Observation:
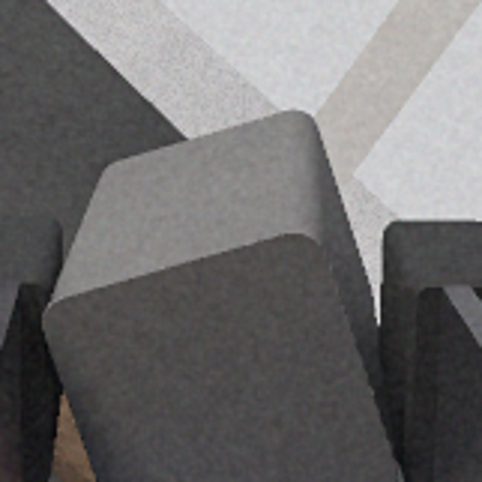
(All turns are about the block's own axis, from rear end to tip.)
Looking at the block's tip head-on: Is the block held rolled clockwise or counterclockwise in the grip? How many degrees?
clockwise, 19.3°
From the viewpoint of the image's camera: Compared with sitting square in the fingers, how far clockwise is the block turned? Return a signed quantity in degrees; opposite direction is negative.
-19.3
